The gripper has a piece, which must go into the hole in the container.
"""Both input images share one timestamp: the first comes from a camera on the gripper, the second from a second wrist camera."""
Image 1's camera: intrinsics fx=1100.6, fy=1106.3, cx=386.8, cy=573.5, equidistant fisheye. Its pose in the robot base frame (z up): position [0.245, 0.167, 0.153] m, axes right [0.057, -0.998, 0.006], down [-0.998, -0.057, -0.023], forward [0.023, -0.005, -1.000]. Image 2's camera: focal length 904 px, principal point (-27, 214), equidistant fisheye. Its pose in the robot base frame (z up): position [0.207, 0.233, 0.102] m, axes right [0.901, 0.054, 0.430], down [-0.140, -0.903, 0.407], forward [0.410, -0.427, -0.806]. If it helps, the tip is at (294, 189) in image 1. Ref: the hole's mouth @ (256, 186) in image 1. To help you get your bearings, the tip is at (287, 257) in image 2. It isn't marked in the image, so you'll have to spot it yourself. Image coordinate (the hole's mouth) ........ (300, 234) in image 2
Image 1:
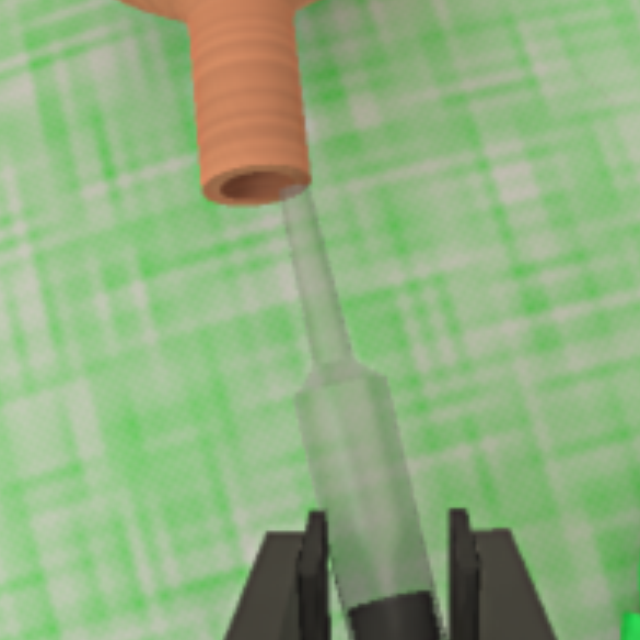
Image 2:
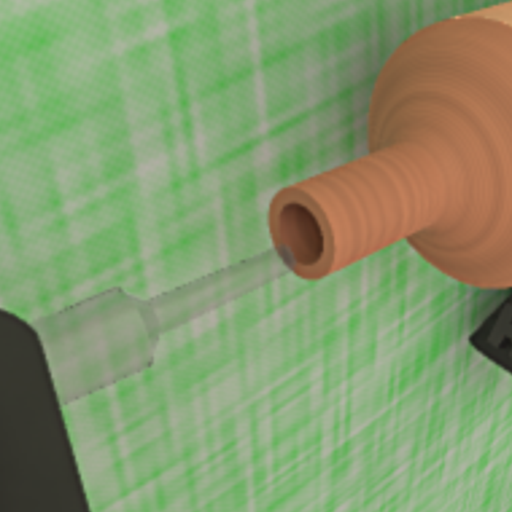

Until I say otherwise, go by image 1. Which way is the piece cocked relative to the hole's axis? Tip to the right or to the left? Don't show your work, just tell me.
left
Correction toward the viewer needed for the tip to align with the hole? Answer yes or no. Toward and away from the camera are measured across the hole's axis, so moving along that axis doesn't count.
yes
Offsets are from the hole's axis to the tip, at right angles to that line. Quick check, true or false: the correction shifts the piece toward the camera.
True
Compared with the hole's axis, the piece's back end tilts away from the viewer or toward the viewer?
away
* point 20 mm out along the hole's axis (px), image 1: (273, 347)
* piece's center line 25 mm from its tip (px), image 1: (340, 390)
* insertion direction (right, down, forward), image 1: [-0.12, -0.99, 0.02]
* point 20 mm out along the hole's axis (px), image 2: (181, 284)
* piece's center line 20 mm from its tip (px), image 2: (162, 313)
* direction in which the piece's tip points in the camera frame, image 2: [0.92, -0.35, 0.19]
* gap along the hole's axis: 0.4 mm
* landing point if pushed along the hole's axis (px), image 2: (289, 256)
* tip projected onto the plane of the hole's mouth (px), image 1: (293, 186)
